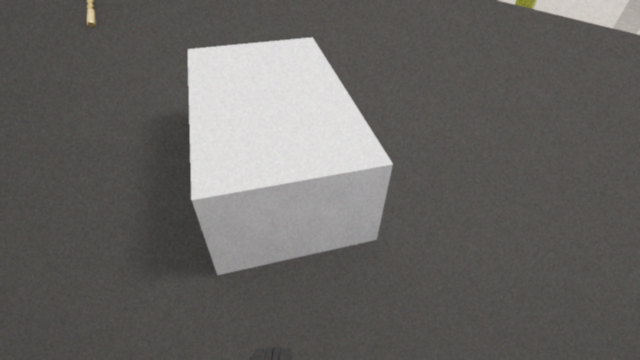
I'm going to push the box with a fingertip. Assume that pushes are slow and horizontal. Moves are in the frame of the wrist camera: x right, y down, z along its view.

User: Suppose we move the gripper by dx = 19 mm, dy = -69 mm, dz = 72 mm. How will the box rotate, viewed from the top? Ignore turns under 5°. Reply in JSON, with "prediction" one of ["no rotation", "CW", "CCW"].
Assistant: {"prediction": "CCW"}
